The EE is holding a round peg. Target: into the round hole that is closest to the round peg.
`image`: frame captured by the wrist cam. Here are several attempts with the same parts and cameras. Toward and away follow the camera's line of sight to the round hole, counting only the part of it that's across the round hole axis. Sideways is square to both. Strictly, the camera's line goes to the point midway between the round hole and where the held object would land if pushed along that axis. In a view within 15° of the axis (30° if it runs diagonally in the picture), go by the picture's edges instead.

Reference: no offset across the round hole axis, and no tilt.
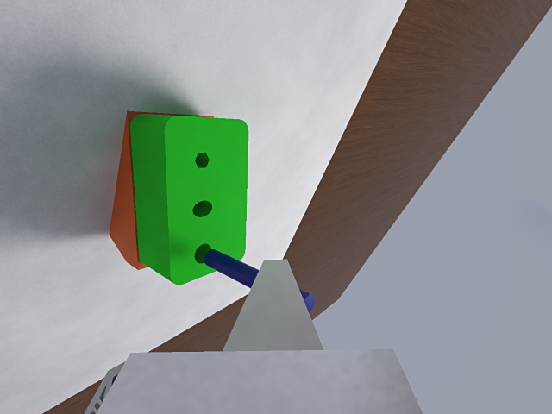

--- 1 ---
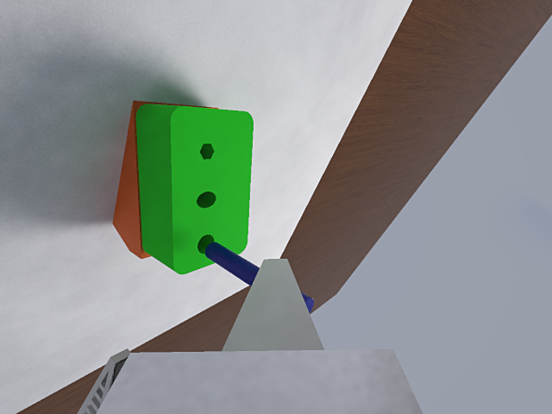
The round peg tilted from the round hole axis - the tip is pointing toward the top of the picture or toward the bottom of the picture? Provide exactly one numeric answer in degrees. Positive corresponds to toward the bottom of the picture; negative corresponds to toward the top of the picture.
-3

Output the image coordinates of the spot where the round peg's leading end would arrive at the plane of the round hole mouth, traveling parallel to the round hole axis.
x=203, y=245

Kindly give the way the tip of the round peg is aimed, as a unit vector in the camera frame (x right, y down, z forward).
[-0.74, -0.30, 0.61]

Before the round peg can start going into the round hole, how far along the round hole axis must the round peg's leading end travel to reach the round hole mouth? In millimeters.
7.3 mm

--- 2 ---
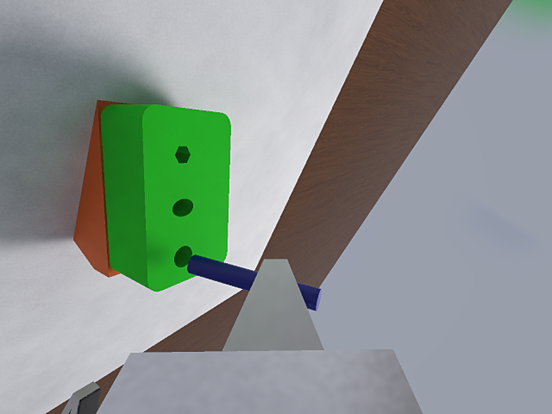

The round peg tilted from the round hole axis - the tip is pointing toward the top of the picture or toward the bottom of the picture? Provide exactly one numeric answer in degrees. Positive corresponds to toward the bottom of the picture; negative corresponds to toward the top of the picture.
6

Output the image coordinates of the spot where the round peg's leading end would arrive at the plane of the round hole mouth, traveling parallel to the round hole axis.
x=182, y=259

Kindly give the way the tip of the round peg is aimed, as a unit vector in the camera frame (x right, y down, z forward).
[-0.93, -0.19, 0.31]

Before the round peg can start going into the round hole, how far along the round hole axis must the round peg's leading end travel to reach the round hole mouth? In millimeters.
7.2 mm
